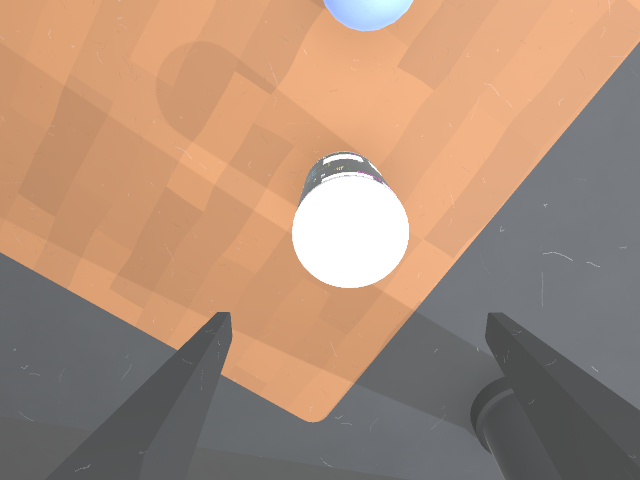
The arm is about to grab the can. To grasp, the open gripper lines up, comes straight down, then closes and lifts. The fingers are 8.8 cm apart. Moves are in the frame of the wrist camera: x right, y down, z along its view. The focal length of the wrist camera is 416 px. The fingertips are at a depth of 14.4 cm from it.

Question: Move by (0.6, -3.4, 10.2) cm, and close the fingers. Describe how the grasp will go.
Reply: It's held firmly, and lifts cleanly.

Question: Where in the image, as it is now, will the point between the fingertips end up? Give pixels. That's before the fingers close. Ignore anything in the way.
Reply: (352, 231)
